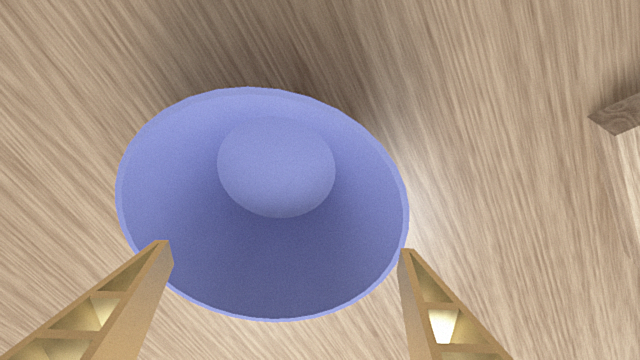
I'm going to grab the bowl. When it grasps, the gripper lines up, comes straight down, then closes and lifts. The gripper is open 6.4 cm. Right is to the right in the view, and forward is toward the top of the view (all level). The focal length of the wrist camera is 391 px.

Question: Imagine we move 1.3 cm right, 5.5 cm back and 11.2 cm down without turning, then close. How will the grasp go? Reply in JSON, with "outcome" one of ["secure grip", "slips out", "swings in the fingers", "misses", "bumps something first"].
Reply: {"outcome": "bumps something first"}

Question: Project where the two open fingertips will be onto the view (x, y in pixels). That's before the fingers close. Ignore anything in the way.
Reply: (275, 192) and (382, 196)

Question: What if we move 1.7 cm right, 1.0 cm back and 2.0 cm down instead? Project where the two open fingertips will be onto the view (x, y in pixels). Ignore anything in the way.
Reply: (248, 235) and (438, 241)

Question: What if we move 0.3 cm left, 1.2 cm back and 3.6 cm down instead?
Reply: (203, 209) and (372, 215)
